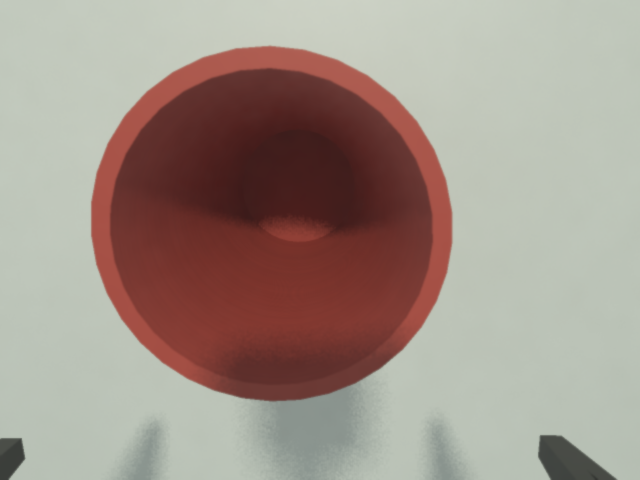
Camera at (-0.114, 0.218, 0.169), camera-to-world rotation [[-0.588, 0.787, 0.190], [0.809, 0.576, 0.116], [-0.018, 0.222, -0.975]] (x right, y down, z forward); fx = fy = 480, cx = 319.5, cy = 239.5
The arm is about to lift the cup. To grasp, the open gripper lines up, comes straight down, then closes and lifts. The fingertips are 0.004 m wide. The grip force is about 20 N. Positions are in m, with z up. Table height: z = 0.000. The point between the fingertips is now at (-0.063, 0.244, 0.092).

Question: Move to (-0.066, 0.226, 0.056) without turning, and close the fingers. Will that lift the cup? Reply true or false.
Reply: false

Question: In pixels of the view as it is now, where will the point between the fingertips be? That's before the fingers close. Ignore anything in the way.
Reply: (241, 311)

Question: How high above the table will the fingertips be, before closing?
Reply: 0.056 m
